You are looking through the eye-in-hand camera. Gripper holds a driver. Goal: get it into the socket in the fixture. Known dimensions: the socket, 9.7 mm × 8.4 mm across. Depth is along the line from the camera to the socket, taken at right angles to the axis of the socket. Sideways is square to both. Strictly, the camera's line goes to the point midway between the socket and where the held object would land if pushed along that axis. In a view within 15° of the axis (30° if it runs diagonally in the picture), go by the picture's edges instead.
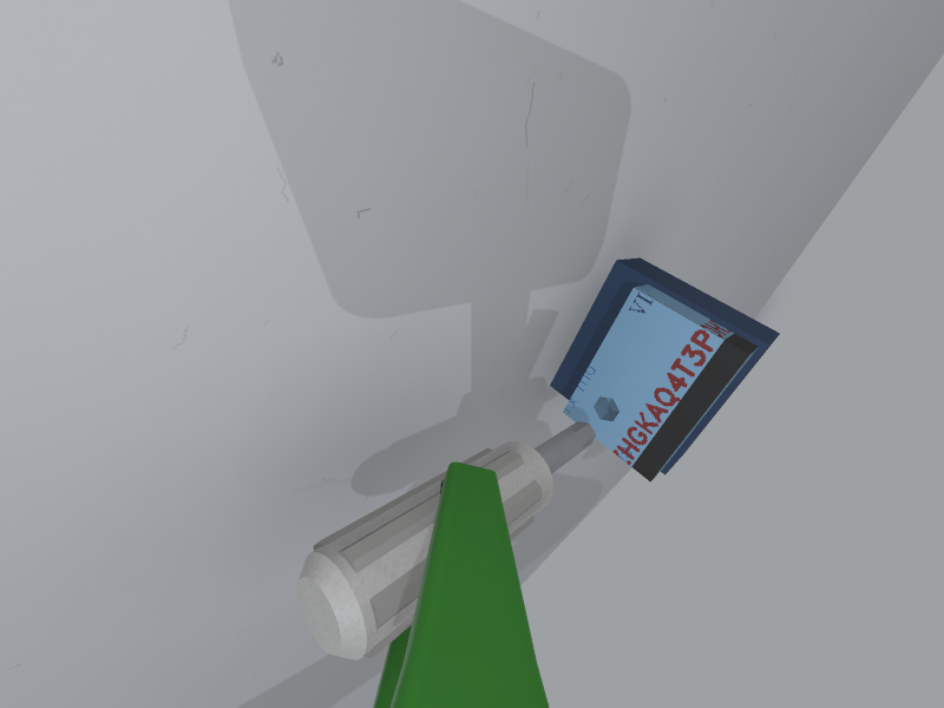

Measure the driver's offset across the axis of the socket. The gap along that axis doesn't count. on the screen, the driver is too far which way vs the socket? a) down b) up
a
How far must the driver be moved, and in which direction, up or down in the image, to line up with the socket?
2.6 mm up
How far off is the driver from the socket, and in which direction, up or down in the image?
2.6 mm down
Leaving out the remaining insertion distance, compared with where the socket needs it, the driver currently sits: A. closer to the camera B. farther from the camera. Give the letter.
B
